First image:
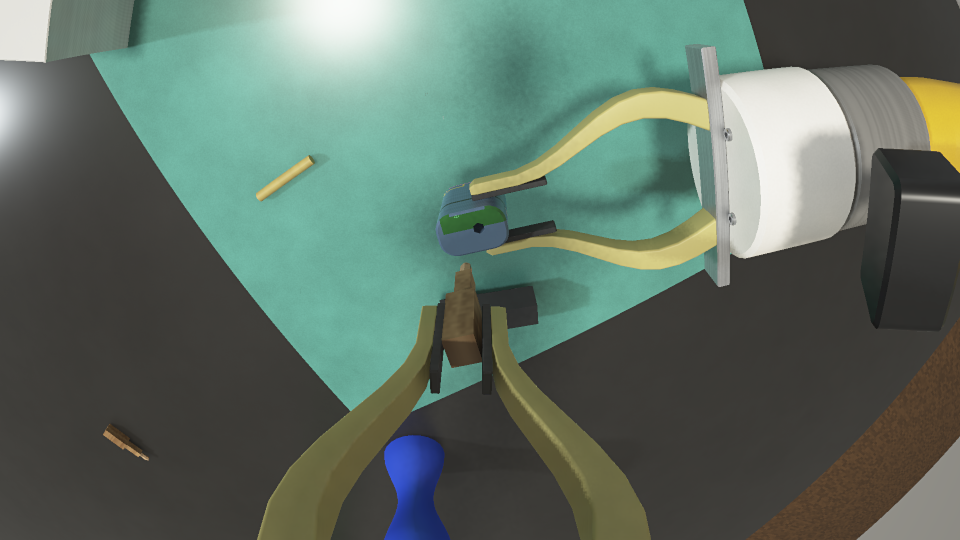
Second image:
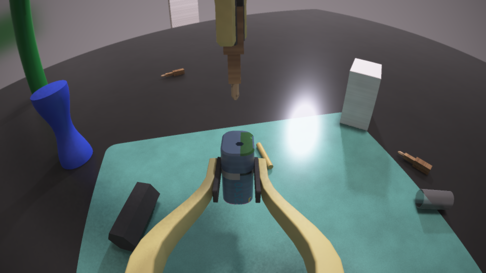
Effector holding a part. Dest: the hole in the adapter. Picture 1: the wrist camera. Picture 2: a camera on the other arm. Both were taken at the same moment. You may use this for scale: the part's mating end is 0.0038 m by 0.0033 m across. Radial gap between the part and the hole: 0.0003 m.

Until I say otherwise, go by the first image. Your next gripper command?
Shift the part 3.4 mm to the right and 3.3 mm toward the viewer. Then slide it straight in.
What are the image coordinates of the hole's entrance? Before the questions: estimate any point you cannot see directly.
[478, 228]
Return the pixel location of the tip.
[466, 264]
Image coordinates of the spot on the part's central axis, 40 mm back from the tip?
[462, 339]
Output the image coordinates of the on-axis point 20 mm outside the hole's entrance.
[477, 252]
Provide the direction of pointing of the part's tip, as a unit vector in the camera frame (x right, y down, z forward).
[0.00, -0.49, 0.87]
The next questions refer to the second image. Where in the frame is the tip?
[235, 99]
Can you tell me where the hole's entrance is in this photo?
[239, 143]
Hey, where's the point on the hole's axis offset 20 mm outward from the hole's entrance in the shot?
[239, 107]
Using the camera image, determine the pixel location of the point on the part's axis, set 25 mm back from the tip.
[233, 49]
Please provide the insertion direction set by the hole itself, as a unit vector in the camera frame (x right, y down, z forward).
[-0.01, 0.88, 0.47]
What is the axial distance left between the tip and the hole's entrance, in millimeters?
22.7 mm
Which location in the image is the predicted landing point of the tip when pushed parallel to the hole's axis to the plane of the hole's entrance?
[235, 139]
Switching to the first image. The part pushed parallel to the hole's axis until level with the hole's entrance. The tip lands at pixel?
[468, 235]
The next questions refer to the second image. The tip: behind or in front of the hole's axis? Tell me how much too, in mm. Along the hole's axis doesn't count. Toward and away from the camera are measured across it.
Behind, 4.3 mm
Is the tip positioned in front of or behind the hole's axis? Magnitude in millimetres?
Behind, 4.3 mm
